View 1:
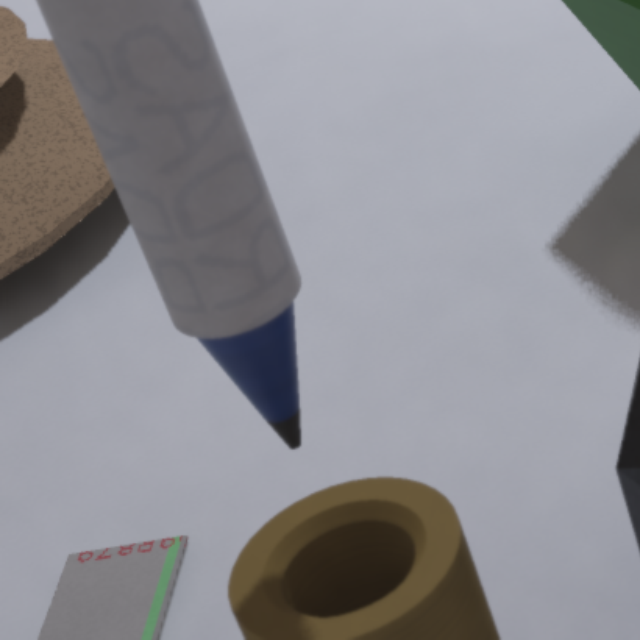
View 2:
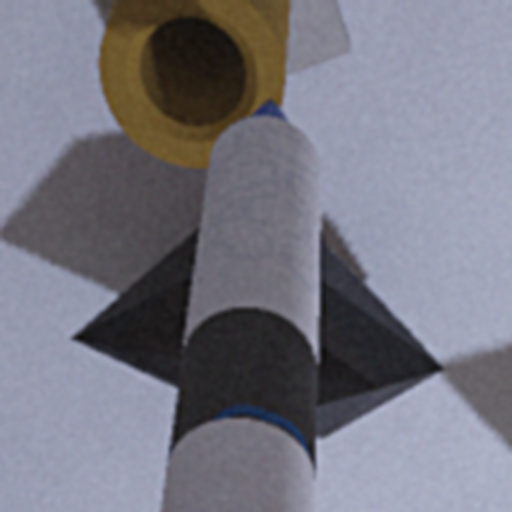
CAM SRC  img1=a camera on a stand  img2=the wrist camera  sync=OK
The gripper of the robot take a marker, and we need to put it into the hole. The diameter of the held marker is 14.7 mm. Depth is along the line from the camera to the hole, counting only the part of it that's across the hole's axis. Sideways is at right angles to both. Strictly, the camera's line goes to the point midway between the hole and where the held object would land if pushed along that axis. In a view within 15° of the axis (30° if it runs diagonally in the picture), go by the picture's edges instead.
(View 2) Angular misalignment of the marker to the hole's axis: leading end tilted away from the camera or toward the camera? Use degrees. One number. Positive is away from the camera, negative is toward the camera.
0

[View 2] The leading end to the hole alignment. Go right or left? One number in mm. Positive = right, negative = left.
-11.6

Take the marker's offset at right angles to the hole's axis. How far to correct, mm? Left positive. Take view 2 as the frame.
11.6 mm
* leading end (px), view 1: (295, 445)
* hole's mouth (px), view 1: (344, 557)
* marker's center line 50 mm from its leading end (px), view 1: (149, 77)
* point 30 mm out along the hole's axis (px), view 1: (264, 352)
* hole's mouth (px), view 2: (192, 77)
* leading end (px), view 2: (270, 103)
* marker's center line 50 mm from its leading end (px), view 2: (256, 280)
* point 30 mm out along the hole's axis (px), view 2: (176, 169)
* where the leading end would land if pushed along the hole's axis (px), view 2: (272, 78)
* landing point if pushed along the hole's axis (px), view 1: (317, 501)
